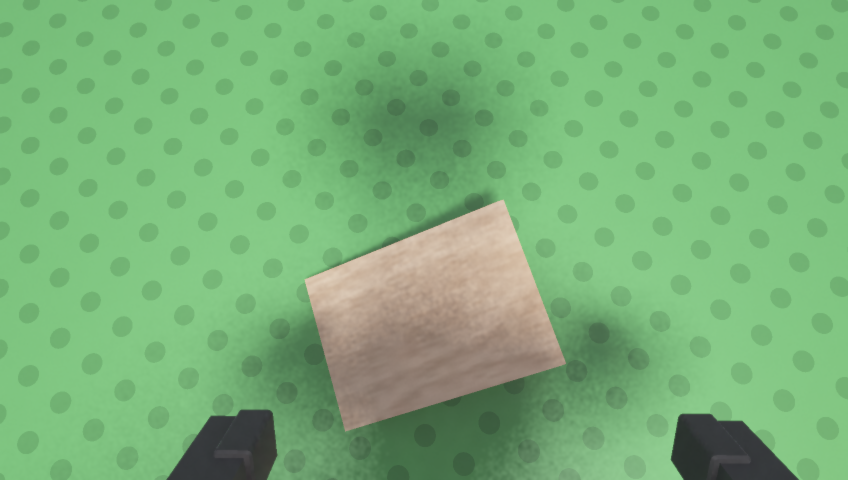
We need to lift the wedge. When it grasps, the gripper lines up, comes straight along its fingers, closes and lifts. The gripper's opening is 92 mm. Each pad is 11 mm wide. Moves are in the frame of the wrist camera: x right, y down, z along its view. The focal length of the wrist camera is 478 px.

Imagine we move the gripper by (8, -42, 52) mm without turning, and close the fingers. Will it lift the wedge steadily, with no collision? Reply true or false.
false
